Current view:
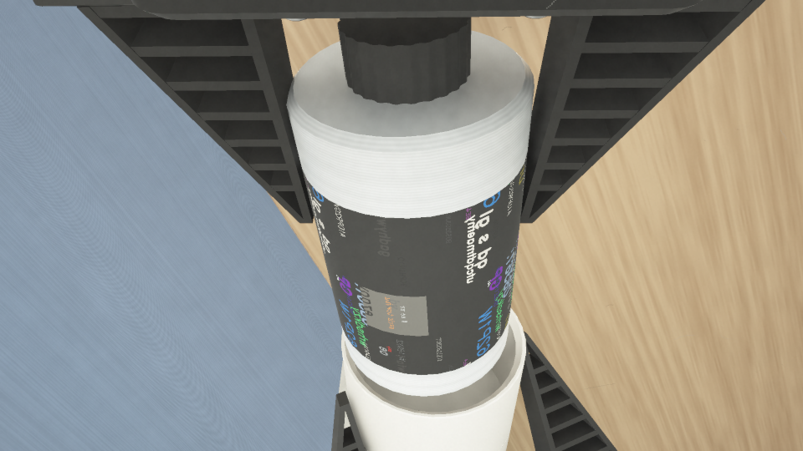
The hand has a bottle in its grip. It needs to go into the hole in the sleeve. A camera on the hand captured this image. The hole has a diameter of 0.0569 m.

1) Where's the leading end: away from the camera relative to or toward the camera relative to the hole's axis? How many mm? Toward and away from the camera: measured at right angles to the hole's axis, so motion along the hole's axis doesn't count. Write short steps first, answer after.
Leading end at (425, 325), hole at (432, 335)
Gap along the axis ≈ 8.8 mm
Pushed straight in, it lands at (425, 342)
Its miss has a component of 7.5 px toward the camera
Scale that way ≈ 2.3 px/mm
Offset = 7.5 / 2.3 = 3.3 mm
Final answer: 3.3 mm toward

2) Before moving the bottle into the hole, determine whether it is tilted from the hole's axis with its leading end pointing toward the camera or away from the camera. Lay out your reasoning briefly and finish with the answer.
If it were straight, the bottle would be seen about 41° from end-on
It's seen about 36° from end-on
Its tail end leans 41 - 36 = 5° toward the camera, so its leading end points away from the camera
Final answer: away

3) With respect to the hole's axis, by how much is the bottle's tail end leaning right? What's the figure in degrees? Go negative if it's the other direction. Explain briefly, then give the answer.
Leading end at (425, 325)
50 mm back along its center line: (417, 212)
If it were straight, that would be at (427, 203)
The difference has a component of 9.6 px left
At about 3.72 px/mm, that's 9.6 / 3.72 = 2.6 mm
Its tail end leans asin(2.6 / 50) = 3° that way, so its leading end points right
Final answer: -3

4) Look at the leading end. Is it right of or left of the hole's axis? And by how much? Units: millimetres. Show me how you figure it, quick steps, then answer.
Leading end at (425, 325), hole at (432, 335)
Gap along the axis ≈ 8.8 mm
Pushed straight in, it lands at (425, 342)
Its miss has a component of 7.5 px left
Scale that way ≈ 2.92 px/mm
Offset = 7.5 / 2.92 = 2.6 mm
Final answer: 2.6 mm left
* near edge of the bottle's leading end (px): (423, 393)
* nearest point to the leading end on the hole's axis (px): (433, 318)
